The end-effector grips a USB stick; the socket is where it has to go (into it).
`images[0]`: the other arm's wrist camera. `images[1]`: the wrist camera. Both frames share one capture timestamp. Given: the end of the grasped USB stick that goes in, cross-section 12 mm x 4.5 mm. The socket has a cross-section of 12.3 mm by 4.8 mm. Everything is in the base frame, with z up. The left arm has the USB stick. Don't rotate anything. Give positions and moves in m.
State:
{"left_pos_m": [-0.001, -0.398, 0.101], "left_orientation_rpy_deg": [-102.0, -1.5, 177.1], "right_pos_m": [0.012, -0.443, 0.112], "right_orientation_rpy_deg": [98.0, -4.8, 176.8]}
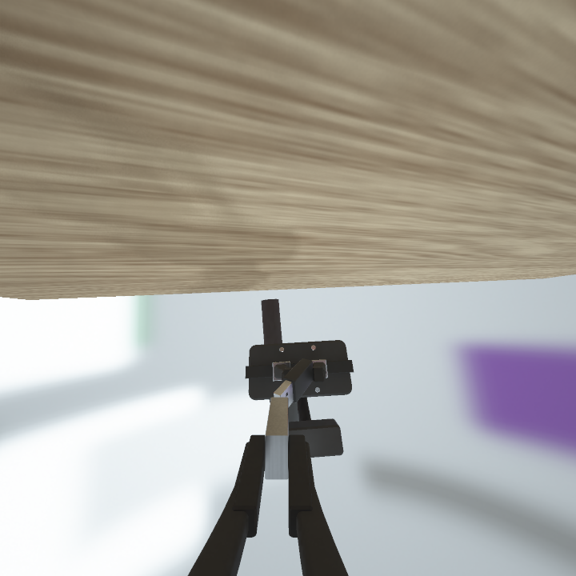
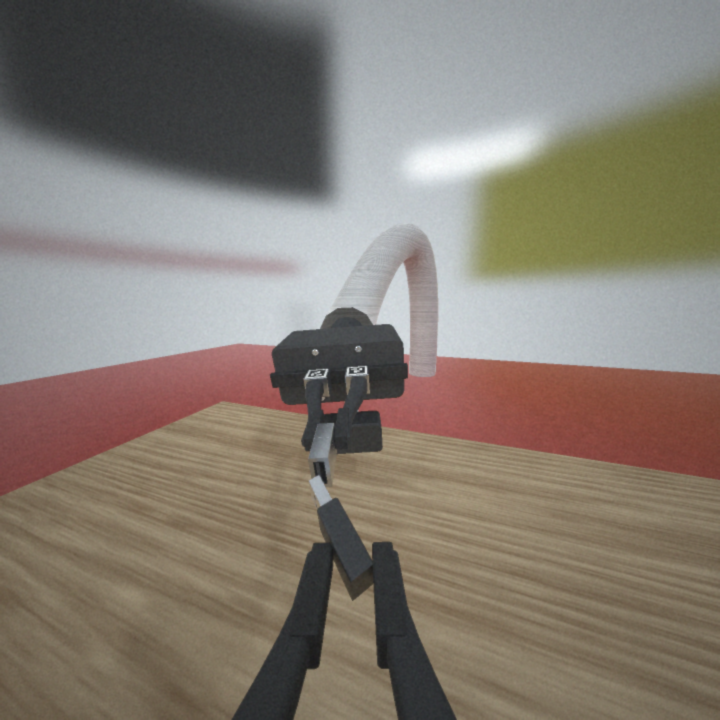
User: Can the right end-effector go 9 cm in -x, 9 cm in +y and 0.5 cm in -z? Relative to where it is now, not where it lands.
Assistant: [-0.090, 0.090, -0.005]
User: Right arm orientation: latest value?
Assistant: [98.0, -4.8, 176.8]
